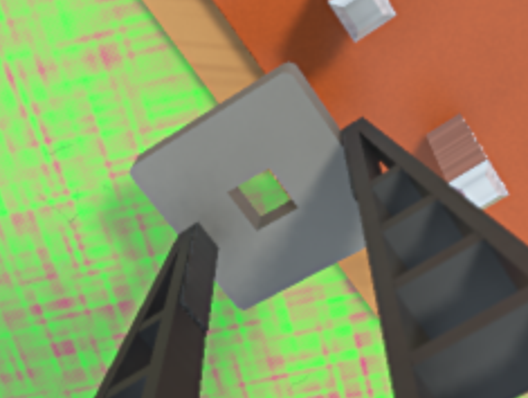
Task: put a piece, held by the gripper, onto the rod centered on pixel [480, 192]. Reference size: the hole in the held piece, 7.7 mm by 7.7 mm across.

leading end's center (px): (266, 186)
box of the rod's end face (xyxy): [462, 175, 498, 209]
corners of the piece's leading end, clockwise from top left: (133, 157), (291, 57), (400, 214), (245, 296)
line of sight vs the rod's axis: 25.8 deg
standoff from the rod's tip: 2 mm
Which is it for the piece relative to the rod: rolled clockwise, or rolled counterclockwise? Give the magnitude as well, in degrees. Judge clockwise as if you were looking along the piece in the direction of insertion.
0.0 deg
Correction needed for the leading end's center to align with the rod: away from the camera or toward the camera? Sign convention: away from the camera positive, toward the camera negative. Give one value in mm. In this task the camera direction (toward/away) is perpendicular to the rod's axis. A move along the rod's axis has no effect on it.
11
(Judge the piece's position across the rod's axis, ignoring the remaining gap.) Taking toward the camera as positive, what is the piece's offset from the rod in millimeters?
11 mm
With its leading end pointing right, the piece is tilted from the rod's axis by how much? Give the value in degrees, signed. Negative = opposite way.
7.7
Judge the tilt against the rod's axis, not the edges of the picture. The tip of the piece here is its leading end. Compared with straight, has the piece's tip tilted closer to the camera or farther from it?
Closer to the camera.
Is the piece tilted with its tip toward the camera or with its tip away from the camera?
It's tilted 2.6° with its tip toward the camera.
